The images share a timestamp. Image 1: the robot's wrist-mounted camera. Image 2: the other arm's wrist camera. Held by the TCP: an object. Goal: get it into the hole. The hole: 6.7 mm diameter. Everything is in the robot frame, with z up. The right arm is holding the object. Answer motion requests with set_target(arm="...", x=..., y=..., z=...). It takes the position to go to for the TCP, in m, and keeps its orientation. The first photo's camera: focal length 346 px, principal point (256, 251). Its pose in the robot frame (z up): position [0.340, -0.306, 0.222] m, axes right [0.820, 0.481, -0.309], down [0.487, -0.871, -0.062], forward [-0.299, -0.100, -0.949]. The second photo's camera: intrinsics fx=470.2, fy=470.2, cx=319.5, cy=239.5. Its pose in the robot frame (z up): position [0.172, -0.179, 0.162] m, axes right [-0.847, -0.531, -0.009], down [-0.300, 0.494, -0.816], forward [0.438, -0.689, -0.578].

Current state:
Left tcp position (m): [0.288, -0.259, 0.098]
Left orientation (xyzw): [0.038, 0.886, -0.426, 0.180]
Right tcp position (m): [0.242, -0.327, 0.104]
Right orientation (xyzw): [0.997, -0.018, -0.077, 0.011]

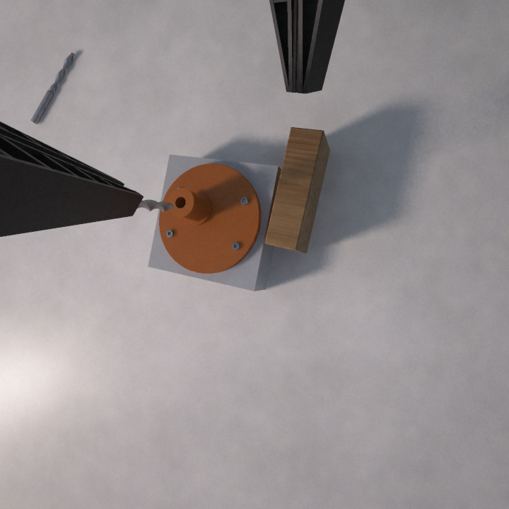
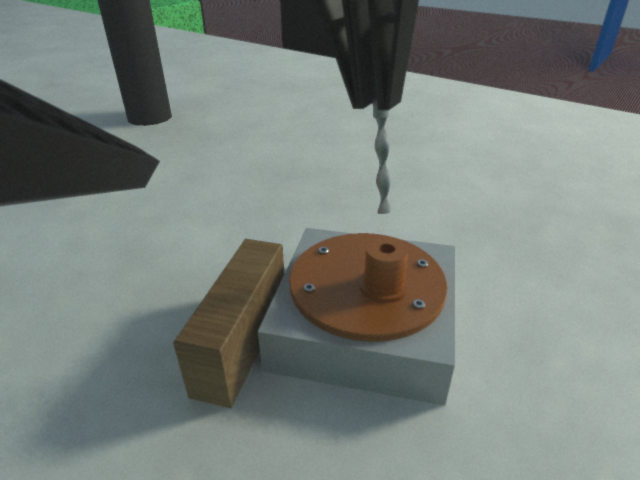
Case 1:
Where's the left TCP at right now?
[0.288, -0.259, 0.098]

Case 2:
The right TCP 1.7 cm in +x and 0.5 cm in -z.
set_target(arm="right", x=0.259, y=-0.327, z=0.099)

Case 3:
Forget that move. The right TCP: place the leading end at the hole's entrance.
set_target(arm="right", x=0.238, y=-0.323, z=0.090)
